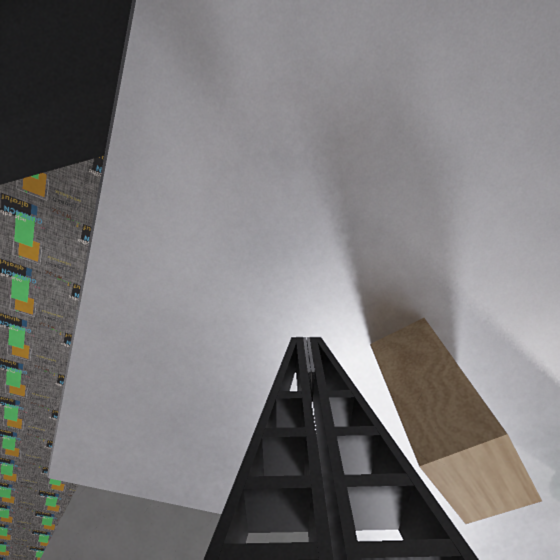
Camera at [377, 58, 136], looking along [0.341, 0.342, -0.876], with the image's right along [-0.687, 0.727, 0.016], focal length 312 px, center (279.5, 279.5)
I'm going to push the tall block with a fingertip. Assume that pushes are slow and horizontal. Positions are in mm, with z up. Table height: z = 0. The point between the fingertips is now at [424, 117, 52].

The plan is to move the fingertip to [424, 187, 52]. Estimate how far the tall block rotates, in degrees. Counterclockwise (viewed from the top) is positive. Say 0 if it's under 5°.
10
